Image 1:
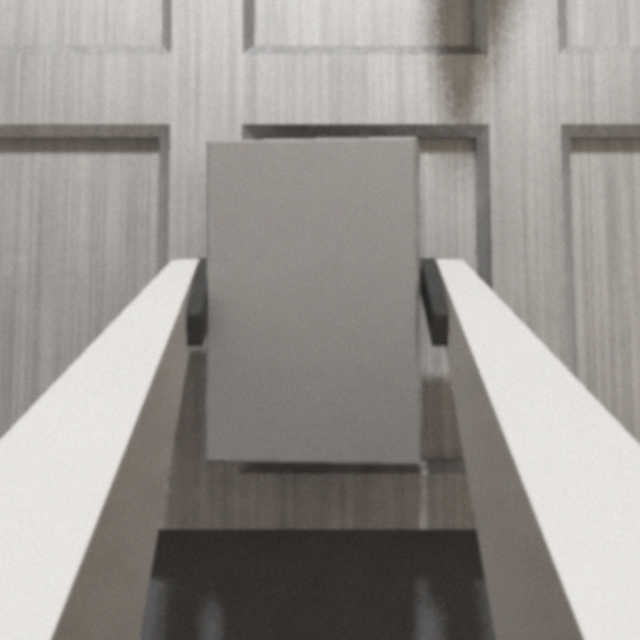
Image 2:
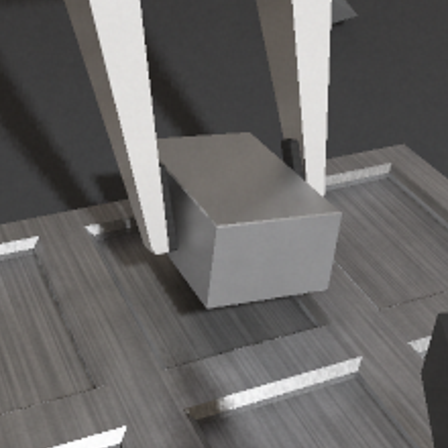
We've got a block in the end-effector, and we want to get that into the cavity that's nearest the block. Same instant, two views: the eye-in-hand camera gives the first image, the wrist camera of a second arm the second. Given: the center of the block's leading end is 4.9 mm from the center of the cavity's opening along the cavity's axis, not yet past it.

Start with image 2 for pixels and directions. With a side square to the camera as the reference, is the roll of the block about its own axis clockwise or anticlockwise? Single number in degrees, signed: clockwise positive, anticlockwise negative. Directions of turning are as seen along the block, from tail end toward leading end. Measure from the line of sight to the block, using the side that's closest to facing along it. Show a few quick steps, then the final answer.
Across its leading end, its midline runs from (167, 256) to (280, 242)
Square to the camera, that would run from (163, 240) to (287, 257)
So it's rolled about 28° anticlockwise
Final answer: -28

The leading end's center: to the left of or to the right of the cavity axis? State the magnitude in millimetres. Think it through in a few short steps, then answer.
Leading end at (225, 249), cavity at (200, 271)
Gap along the axis ≈ 4.9 mm
Pushed straight in, it lands at (224, 265)
Its miss has a component of 24.4 px to the right
Scale that way ≈ 4.03 px/mm
Offset = 24.4 / 4.03 = 6.1 mm
Final answer: 6.1 mm right

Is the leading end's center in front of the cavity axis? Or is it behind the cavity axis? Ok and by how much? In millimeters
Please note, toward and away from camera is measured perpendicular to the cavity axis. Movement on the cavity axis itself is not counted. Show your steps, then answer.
Leading end at (225, 249), cavity at (200, 271)
Gap along the axis ≈ 4.9 mm
Pushed straight in, it lands at (224, 265)
Its miss has a component of 7.4 px away from the viewer
Scale that way ≈ 2.43 px/mm
Offset = 7.4 / 2.43 = 3.0 mm
Final answer: 3.0 mm behind

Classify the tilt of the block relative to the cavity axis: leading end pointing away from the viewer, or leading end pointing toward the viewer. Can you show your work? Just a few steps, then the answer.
If it were straight, the block would be seen about 55° from end-on
It's seen about 61° from end-on
Its tail end leans 61 - 55 = 6° away from the viewer, so its leading end points toward the viewer
Final answer: toward

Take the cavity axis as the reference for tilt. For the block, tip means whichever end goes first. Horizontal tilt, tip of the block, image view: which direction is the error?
Left

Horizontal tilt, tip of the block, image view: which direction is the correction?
Right
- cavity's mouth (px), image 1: (366, 295)
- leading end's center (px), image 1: (325, 295)
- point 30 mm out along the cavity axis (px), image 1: (375, 287)
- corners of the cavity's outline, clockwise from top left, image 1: (253, 135), (477, 135), (483, 461), (250, 461)
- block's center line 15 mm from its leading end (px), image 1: (315, 298)
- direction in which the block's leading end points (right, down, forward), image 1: [0.11, 0.06, 0.99]
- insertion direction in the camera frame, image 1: [0.00, 0.13, 0.99]
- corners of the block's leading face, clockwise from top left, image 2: (134, 212), (240, 200), (327, 290), (206, 310)
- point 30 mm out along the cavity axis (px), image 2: (203, 166)
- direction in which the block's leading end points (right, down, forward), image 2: [-0.11, 0.91, 0.41]
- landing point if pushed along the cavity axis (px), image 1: (325, 296)
